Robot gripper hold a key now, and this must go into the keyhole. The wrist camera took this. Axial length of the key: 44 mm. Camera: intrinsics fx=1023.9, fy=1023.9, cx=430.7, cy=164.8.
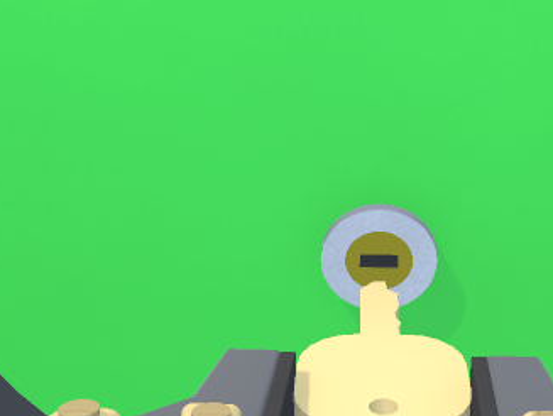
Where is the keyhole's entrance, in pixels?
(379, 261)

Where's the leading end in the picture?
(379, 287)

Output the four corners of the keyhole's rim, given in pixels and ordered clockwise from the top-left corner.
(359, 254), (398, 254), (397, 268), (359, 267)

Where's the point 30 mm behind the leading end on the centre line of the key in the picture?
(382, 382)

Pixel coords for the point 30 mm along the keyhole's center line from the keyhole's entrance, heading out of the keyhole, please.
(377, 359)

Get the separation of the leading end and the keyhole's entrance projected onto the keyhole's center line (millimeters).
13 mm

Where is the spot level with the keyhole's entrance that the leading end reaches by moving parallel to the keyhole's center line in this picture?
(379, 249)

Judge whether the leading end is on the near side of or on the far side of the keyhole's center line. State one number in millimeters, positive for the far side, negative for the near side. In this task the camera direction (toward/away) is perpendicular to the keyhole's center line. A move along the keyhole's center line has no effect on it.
-2

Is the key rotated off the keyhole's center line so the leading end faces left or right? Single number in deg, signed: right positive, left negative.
-1.1

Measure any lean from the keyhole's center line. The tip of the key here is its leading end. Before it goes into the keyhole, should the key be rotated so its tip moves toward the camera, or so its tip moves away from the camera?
It should be rotated so its tip moves toward the camera.

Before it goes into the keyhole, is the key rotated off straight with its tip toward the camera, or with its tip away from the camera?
It's rotated with its tip away from the camera.
